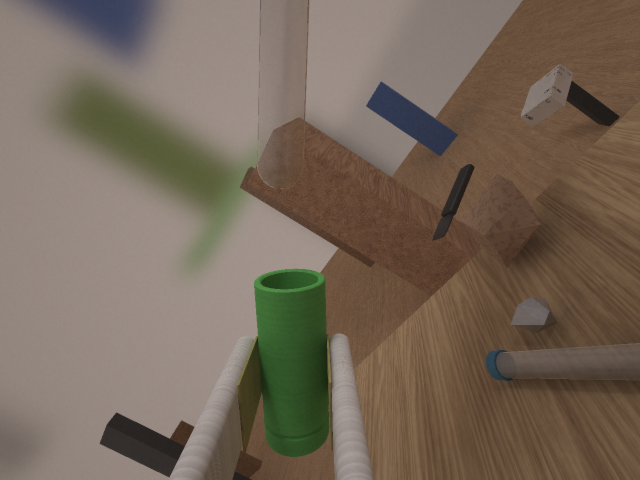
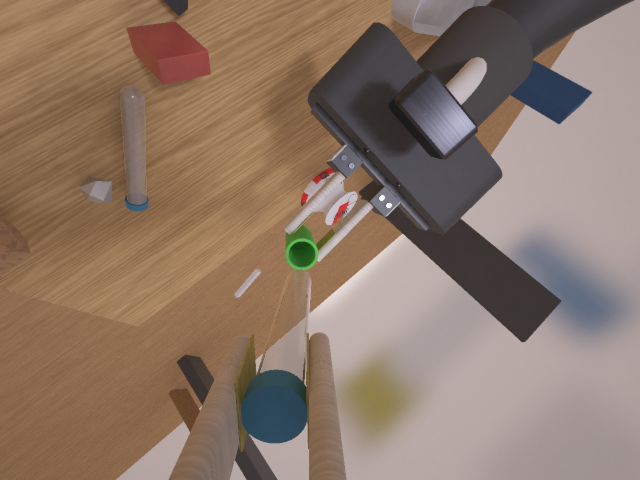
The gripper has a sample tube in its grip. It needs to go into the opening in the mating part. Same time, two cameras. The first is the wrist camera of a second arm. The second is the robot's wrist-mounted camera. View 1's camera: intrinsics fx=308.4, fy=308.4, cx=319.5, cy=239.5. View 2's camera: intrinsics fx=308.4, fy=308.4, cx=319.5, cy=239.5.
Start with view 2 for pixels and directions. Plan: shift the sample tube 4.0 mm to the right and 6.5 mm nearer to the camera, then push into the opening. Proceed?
No. Swing the sample tube's back end 5.8° to the right, pivoting on its tip. Then make that move, and slide it straight in.

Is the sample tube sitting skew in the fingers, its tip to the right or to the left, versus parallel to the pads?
Right
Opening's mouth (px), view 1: (289, 278)
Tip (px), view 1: (279, 188)
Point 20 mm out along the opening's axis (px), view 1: (286, 219)
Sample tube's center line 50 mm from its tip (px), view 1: (284, 29)
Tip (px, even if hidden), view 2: (299, 277)
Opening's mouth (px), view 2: (301, 254)
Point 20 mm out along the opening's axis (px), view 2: (303, 262)
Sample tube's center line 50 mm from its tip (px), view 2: (292, 314)
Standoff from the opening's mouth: 29.5 mm
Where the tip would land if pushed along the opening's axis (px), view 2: (297, 264)
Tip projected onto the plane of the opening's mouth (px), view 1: (284, 272)
